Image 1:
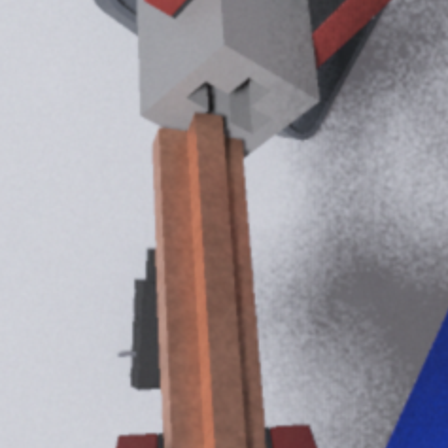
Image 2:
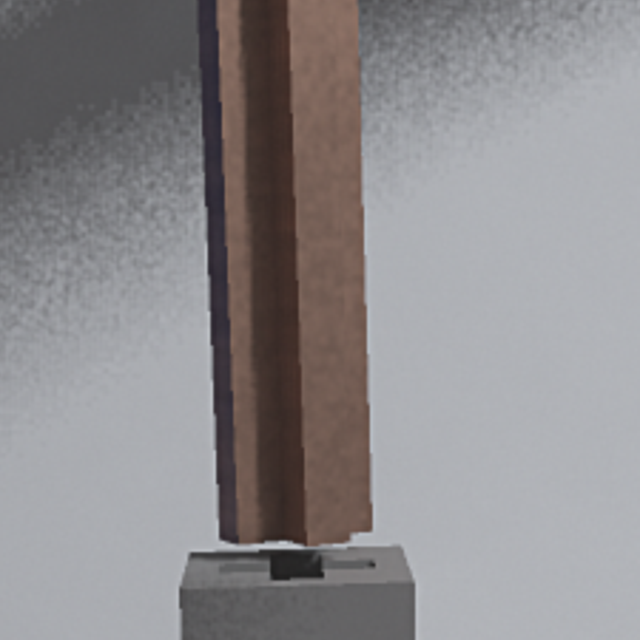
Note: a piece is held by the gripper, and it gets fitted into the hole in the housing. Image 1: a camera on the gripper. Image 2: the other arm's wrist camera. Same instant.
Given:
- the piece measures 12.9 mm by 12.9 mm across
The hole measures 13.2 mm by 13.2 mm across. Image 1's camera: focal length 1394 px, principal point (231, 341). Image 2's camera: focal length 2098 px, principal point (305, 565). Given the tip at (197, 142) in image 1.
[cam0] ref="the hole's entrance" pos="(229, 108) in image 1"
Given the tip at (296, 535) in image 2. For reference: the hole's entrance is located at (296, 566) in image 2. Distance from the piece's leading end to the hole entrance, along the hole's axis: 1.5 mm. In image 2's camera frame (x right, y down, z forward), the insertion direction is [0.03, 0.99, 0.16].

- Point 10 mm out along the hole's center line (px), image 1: (233, 161)
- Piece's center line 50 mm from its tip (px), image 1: (214, 436)
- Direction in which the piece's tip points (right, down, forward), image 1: [-0.06, -0.85, 0.53]
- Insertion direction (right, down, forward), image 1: [-0.06, -0.85, 0.53]
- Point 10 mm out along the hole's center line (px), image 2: (292, 448)
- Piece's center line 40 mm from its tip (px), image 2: (280, 68)
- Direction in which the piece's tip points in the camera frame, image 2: [0.03, 0.99, 0.16]
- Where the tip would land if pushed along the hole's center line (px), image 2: (296, 552)
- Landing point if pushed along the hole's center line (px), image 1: (196, 134)

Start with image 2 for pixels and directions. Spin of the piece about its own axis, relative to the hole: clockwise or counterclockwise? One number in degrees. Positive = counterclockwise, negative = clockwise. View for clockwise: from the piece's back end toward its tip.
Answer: 25

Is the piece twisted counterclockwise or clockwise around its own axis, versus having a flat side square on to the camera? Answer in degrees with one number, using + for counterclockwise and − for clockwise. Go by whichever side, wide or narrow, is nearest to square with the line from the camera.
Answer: 25

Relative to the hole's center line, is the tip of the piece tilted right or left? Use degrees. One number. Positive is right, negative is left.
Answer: 0

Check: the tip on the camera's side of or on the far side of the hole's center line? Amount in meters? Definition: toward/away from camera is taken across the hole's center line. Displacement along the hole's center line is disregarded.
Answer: Far side, 0.0074 m

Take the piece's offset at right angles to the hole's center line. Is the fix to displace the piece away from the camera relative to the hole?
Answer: No
